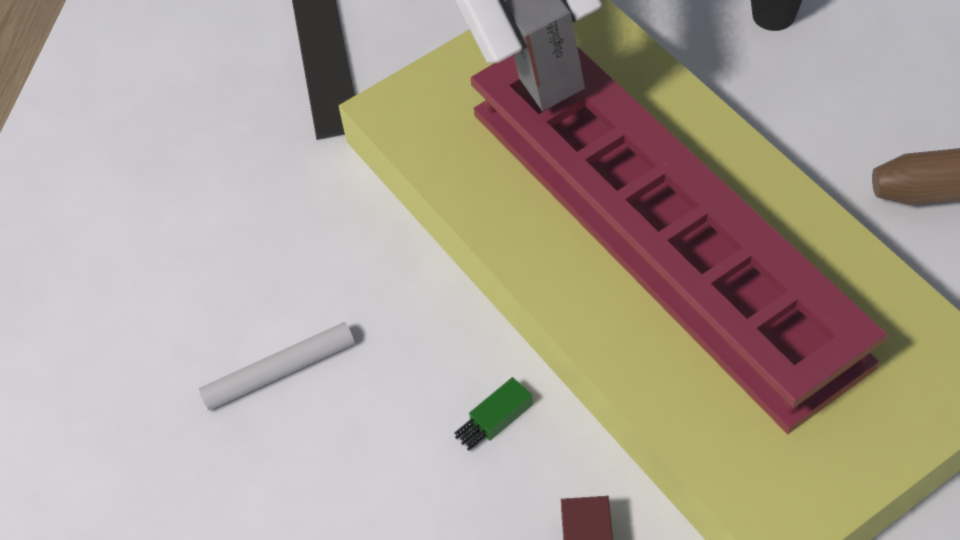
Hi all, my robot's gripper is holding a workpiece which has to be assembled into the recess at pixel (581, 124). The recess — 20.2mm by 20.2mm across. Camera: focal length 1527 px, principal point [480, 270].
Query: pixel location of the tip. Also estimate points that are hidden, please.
[552, 84]
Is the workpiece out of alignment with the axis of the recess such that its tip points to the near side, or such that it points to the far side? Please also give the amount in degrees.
5 deg to the far side
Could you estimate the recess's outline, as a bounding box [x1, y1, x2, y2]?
[546, 97, 616, 152]
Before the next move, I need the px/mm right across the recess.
2.5
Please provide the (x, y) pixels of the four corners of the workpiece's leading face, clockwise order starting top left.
[522, 79], [560, 59], [582, 88], [543, 110]
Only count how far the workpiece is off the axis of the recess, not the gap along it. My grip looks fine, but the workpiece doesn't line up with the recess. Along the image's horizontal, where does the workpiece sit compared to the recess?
To the left of it.
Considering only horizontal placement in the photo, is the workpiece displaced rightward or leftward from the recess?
It's displaced leftward.
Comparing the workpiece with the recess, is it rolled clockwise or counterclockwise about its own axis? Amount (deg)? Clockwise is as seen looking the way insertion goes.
9 deg clockwise
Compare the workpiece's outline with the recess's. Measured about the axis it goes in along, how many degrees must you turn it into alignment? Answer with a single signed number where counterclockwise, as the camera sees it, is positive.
+9 degrees
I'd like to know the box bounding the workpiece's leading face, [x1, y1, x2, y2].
[522, 59, 582, 110]
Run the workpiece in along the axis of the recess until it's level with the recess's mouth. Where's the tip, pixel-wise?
[552, 96]
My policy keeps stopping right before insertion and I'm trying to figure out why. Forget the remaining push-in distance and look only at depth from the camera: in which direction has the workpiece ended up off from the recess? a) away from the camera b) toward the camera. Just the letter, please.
a
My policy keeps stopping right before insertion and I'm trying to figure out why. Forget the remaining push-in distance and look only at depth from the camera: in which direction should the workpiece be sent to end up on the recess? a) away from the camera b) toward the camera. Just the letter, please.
b
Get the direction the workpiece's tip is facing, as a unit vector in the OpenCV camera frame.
[0.17, 0.49, 0.86]
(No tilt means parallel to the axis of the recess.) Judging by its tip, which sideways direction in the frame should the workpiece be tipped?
Left
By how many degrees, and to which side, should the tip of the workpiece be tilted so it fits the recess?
6° to the left
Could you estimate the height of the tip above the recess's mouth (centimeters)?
0.76
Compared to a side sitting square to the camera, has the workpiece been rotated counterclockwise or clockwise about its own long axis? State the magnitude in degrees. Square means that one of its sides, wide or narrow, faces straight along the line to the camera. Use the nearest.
19 deg counterclockwise
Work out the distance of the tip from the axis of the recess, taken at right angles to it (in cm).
1.88
